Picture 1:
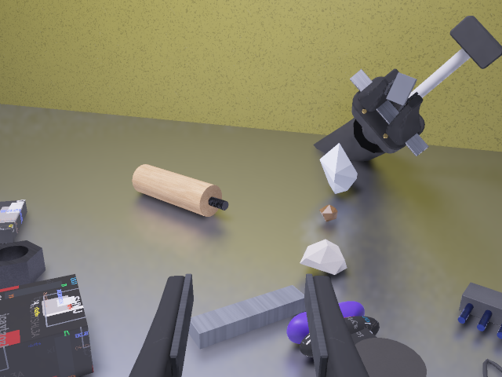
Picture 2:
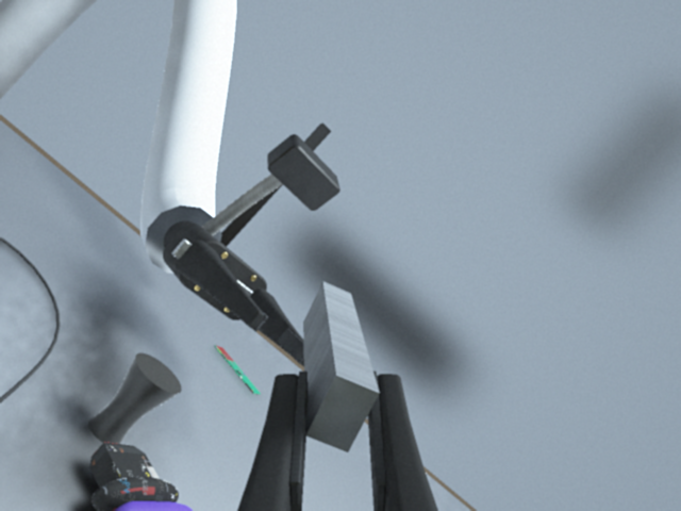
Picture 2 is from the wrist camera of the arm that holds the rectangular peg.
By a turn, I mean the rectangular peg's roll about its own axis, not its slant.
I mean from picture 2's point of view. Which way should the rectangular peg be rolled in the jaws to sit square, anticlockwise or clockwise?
anticlockwise
